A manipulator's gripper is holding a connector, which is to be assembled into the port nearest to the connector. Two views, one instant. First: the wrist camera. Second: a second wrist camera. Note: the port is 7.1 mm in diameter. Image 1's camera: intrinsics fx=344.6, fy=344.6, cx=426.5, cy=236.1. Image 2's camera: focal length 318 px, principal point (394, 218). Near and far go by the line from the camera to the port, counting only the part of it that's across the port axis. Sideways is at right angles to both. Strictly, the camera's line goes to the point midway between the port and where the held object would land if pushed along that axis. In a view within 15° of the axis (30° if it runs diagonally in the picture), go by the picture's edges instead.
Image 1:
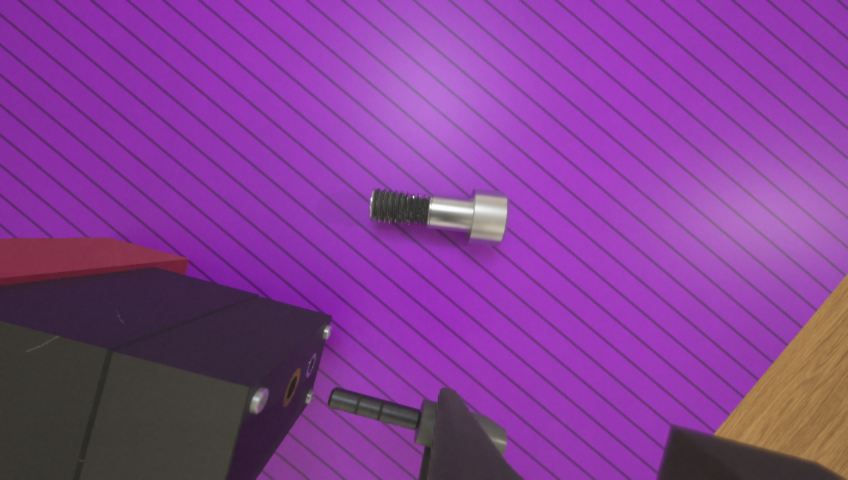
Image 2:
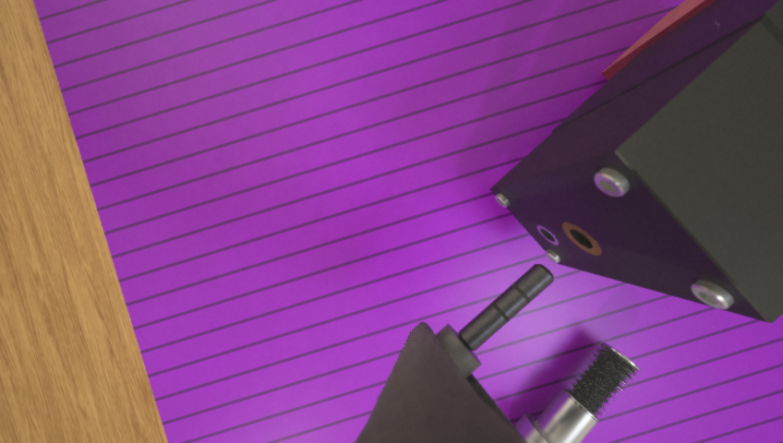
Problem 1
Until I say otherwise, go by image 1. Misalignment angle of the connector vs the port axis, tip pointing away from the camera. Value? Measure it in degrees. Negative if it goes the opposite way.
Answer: -0.2
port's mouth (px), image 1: (292, 387)
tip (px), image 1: (330, 396)
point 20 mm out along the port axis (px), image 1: (351, 402)
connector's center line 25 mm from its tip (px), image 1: (404, 416)
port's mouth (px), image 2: (581, 238)
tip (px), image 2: (546, 270)
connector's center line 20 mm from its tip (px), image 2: (491, 319)
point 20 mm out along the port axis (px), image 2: (526, 287)
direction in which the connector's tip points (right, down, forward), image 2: [0.75, -0.66, 0.00]
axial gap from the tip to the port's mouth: 12.7 mm
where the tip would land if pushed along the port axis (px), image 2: (581, 239)
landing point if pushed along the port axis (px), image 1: (292, 386)
